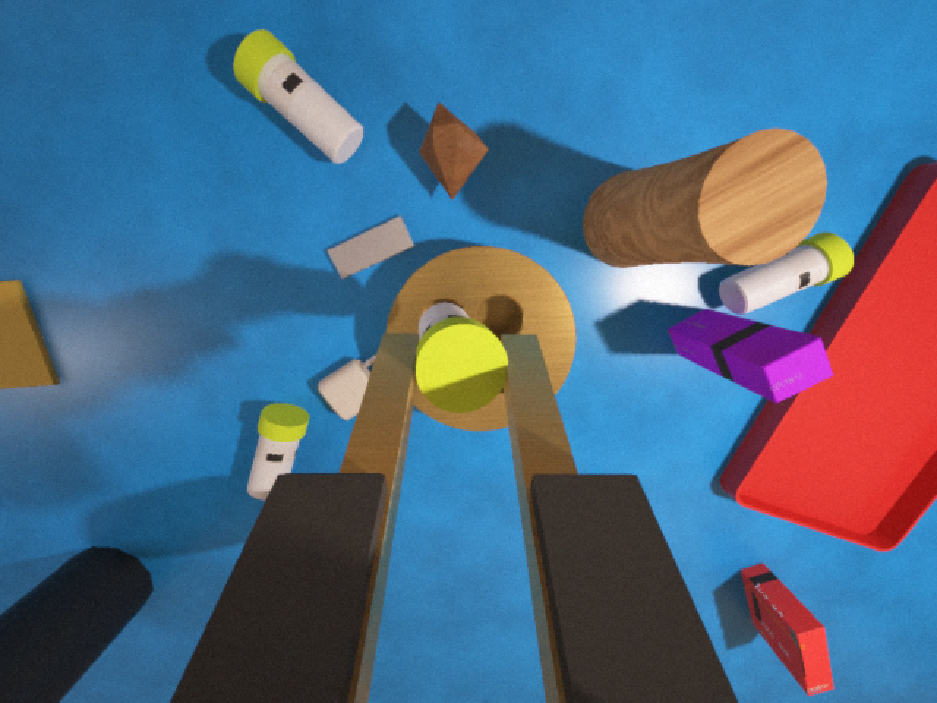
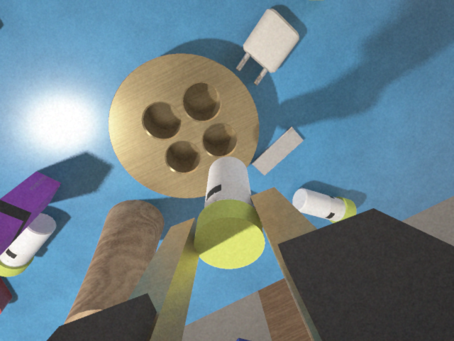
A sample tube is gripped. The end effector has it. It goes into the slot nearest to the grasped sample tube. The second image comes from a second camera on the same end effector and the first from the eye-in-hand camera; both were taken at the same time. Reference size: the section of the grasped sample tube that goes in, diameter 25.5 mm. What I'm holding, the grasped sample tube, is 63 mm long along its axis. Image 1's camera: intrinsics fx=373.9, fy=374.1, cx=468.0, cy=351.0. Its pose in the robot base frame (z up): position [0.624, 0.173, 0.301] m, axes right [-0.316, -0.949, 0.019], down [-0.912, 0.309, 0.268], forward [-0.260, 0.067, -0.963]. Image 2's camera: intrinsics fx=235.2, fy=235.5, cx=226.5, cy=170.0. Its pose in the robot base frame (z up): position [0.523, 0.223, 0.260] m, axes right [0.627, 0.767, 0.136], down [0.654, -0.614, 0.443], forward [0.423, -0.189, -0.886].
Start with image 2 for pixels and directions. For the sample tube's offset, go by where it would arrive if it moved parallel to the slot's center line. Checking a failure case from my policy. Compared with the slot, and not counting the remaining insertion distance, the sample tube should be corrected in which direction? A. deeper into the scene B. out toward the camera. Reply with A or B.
B
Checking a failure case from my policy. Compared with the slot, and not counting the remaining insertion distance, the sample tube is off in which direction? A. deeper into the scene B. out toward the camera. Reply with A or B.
A
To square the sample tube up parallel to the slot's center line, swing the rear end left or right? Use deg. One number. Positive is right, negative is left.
8
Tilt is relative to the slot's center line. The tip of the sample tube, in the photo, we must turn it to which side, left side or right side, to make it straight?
left
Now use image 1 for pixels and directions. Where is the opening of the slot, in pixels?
(444, 322)
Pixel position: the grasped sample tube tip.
(444, 328)
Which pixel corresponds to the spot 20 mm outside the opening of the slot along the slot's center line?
(442, 329)
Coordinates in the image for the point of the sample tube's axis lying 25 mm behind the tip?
(450, 341)
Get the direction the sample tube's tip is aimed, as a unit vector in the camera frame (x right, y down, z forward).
[-0.16, -0.27, 0.95]
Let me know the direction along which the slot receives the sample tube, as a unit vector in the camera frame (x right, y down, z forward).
[-0.02, -0.27, 0.96]
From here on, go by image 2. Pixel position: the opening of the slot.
(220, 140)
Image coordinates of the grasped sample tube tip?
(228, 173)
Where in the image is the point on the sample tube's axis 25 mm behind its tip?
(228, 194)
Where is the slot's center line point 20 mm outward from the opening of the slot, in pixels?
(223, 149)
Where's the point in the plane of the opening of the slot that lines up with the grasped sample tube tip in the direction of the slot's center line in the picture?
(220, 148)
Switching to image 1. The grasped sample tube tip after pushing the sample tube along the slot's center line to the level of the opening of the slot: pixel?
(447, 312)
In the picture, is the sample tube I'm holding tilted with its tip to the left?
Yes
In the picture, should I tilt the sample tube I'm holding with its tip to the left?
No
